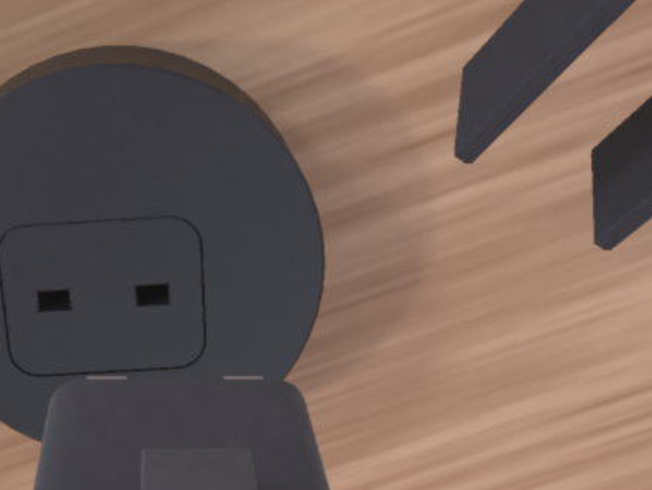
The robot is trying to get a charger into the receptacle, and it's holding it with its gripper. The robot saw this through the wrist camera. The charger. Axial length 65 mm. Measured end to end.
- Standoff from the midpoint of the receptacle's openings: 6.8 cm
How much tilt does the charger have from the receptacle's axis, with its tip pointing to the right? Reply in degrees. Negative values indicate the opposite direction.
0.7
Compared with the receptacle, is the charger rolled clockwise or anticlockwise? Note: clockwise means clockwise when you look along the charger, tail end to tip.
Clockwise
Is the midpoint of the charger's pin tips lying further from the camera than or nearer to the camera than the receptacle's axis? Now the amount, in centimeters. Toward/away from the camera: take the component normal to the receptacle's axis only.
Nearer, 1.0 cm
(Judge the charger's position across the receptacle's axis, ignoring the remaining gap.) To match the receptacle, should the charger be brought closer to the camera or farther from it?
Farther
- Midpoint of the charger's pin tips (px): (174, 386)
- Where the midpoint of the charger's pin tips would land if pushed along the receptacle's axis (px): (165, 257)
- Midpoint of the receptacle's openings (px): (103, 298)
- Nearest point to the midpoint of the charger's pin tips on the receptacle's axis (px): (91, 440)
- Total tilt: 1.4°
